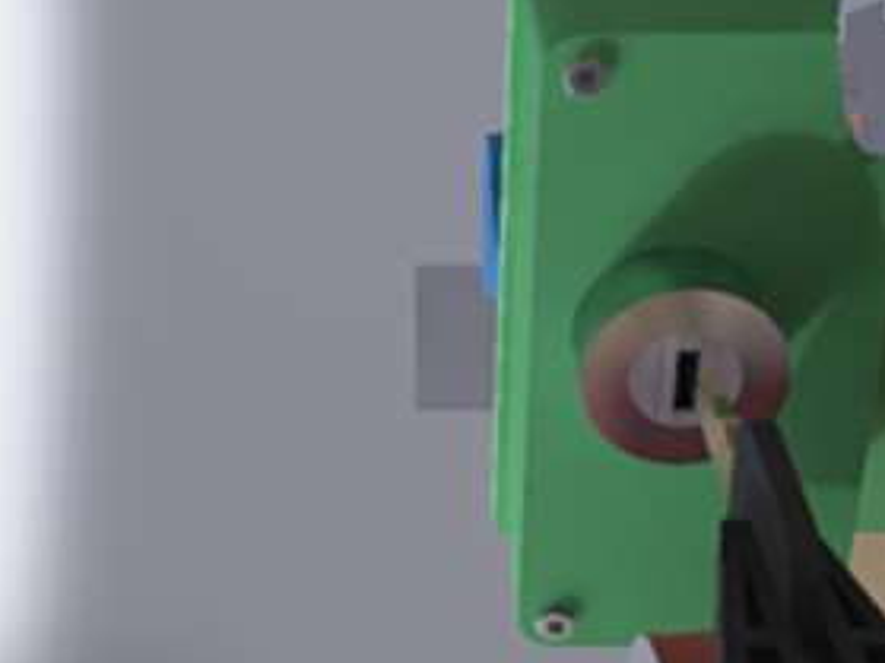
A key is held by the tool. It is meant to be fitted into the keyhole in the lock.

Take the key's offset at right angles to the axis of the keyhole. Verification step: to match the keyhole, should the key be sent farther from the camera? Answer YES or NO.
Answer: YES
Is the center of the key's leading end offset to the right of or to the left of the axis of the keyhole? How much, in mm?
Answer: Right, 3 mm
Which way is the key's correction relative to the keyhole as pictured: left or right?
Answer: Left
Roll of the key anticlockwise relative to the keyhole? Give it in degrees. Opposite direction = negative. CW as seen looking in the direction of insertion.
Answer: 0
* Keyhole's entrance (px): x=686, y=380
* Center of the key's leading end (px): x=707, y=378
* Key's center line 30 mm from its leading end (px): x=763, y=546
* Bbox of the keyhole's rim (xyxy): [671, 350, 700, 410]
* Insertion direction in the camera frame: [0.00, -0.40, 0.92]
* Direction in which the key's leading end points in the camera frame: [0.00, -0.40, 0.92]
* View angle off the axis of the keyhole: 37°
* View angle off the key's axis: 37°
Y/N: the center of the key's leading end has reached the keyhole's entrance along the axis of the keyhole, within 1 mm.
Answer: No
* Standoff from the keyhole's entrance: 3 mm
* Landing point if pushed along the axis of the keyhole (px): x=702, y=363
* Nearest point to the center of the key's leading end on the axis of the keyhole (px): x=690, y=395
